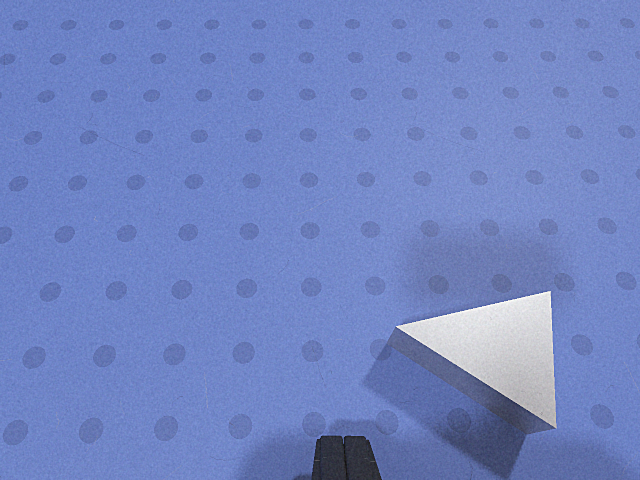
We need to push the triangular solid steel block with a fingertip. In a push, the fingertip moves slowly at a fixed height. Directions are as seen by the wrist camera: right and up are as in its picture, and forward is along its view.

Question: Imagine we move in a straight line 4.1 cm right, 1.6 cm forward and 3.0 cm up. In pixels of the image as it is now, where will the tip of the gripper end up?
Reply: (456, 356)

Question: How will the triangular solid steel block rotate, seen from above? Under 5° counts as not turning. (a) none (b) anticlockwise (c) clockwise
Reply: c
